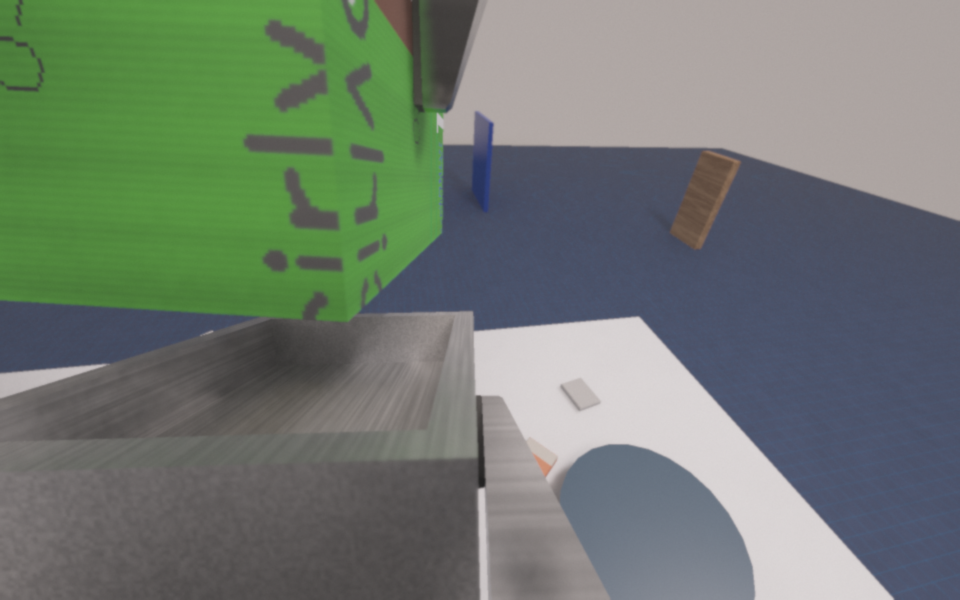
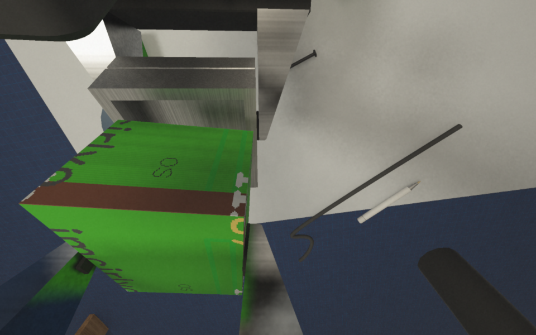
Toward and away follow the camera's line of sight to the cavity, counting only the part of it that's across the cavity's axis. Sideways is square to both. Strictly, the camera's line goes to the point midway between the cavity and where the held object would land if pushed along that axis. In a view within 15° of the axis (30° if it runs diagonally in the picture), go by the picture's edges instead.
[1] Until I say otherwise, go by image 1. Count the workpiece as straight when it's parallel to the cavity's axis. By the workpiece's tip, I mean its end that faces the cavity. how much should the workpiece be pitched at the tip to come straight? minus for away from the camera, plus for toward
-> +11.6°
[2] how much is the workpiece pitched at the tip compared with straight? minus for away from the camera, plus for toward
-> -11.6°
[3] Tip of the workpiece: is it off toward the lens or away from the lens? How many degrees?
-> Away from the lens, 11.6°
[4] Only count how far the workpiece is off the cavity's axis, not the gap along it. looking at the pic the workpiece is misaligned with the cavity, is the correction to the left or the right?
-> to the right
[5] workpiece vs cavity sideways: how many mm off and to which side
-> 3 mm, left
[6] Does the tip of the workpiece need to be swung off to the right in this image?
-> No.
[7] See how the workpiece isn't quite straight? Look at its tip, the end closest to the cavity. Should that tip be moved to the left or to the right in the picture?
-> Left
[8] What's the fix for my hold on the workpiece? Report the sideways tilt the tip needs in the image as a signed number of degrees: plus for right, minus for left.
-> -2.0°
